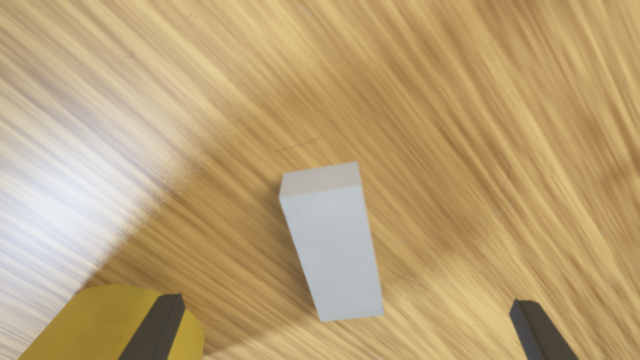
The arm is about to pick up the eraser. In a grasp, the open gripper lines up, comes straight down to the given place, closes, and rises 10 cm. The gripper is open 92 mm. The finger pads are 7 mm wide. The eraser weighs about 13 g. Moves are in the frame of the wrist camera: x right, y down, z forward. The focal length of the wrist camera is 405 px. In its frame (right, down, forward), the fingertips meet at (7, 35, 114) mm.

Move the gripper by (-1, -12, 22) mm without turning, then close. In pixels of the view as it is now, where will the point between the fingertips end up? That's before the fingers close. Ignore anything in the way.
(338, 246)

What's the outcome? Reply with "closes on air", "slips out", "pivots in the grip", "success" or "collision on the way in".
success
